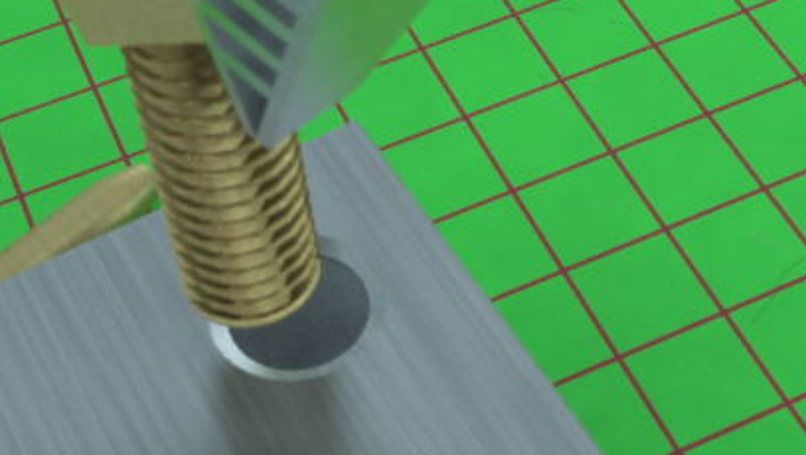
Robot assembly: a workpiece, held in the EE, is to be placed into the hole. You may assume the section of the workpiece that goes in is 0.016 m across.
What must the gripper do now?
Tilt the workpiece's tail end 2° toward the viewer, pivoting on its tip. Shift the workpiece 4.3 mm to the right and 2.5 mm away from the viewer. Then push it straight in.
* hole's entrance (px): (297, 305)
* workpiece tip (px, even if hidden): (252, 275)
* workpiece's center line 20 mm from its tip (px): (226, 152)
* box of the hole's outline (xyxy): [225, 248, 368, 365]
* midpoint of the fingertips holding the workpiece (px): (195, 21)
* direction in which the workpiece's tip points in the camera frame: [0.06, 0.73, 0.68]
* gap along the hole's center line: 10.3 mm
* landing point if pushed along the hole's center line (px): (264, 330)
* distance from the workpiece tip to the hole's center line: 5.0 mm
